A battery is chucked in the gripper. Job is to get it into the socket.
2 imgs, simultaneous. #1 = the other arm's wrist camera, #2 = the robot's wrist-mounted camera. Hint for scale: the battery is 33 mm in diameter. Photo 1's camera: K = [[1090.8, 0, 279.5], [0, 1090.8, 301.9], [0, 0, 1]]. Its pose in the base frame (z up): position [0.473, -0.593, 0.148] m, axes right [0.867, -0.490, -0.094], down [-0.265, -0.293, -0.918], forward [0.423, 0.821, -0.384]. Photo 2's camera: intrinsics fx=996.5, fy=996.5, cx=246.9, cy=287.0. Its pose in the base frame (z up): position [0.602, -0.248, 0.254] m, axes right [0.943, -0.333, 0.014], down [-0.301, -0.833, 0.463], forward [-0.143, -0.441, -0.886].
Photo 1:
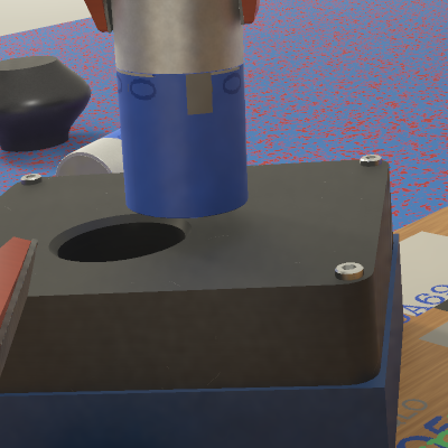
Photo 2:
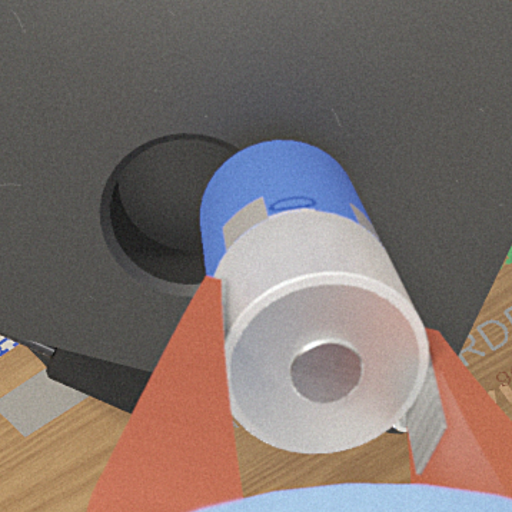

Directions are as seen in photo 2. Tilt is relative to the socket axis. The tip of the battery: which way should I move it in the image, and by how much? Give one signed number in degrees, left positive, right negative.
-4°
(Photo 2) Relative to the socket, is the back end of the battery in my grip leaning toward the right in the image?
Yes
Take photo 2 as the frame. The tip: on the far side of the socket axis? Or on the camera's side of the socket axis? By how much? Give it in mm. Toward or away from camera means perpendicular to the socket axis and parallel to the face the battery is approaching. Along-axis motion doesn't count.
Camera's side, 3 mm
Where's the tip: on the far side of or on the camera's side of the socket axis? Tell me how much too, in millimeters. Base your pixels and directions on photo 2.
Camera's side, 3 mm
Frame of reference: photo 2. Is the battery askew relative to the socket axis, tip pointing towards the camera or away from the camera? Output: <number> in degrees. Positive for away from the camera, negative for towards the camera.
0
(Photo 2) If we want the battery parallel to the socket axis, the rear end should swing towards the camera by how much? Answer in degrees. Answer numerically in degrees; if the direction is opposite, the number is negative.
0
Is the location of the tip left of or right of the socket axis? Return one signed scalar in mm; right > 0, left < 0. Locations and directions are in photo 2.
19
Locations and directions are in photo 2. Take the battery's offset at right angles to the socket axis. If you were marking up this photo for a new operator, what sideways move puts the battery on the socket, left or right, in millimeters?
Left, 19 mm
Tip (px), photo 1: [187, 201]
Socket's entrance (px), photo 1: [120, 236]
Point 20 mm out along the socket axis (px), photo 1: [109, 164]
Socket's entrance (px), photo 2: [188, 218]
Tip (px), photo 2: [278, 215]
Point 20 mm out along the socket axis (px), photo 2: [184, 258]
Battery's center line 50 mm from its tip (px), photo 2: [314, 333]
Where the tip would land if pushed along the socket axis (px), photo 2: [277, 203]
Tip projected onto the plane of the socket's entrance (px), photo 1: [190, 222]
